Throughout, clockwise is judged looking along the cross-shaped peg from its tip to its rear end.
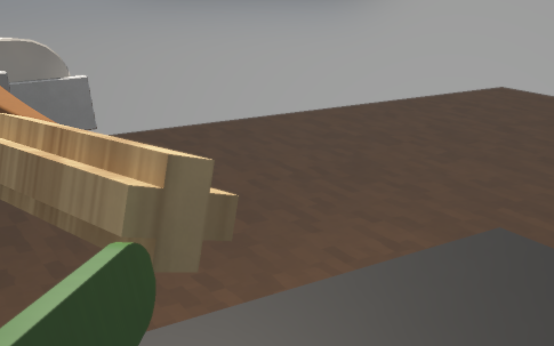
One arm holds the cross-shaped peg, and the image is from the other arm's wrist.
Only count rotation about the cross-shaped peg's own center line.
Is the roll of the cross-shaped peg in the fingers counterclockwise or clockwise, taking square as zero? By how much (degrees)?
17.7 deg clockwise
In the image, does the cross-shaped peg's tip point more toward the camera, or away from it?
Toward
